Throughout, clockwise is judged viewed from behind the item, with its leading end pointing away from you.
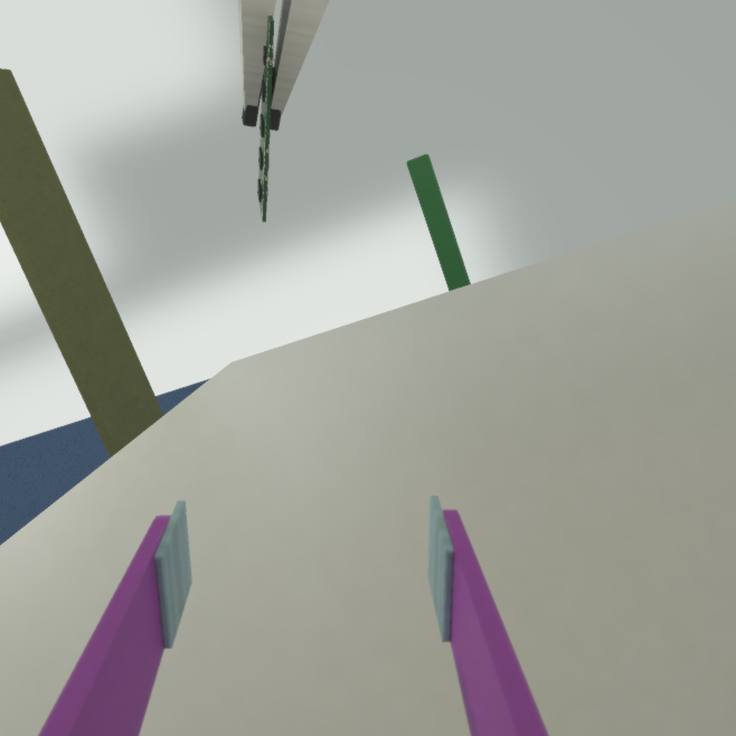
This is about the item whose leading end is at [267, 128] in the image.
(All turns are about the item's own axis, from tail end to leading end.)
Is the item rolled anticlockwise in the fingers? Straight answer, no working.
No
